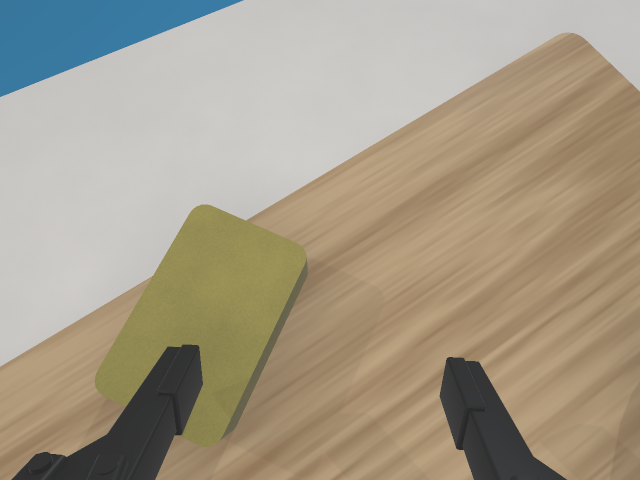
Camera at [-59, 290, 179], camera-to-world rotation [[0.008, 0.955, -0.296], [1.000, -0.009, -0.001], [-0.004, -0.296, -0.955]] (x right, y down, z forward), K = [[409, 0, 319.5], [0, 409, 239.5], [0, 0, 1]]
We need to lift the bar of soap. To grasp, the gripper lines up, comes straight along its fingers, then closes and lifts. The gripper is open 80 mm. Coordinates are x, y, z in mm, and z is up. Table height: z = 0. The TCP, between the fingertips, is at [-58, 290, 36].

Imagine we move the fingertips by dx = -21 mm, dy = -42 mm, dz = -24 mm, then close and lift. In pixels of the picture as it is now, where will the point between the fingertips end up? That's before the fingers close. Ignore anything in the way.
[216, 317]

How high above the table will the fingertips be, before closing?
12 mm

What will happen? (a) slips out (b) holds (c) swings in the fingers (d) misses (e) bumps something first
b

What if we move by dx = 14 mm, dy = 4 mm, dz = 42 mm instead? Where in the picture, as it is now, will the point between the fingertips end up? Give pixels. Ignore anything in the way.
[340, 439]

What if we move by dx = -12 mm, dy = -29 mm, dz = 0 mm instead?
[237, 334]

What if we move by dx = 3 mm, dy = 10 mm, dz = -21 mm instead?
[346, 378]
